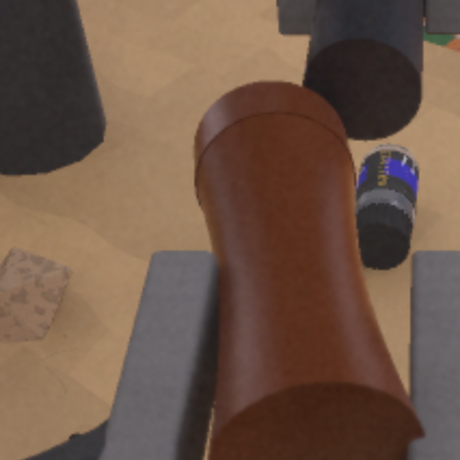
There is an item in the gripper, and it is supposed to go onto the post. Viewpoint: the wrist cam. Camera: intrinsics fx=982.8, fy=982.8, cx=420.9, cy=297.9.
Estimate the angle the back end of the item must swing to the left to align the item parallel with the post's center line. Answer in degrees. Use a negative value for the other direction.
+10

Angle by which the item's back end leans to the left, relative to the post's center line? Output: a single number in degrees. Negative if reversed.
-10

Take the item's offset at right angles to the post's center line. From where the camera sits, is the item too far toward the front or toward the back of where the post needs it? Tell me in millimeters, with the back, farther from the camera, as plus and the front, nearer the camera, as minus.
+9.2 mm

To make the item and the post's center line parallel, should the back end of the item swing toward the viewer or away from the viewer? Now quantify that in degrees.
away, 9°

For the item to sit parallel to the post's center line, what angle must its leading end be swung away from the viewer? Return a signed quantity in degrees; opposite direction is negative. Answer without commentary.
-9
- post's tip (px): (362, 91)
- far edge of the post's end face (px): (353, 139)
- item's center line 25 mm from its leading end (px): (289, 265)
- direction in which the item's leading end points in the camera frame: [-0.19, -0.61, 0.77]
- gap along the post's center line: 2.3 mm
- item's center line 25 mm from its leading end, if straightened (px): (244, 288)
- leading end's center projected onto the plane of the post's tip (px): (273, 138)
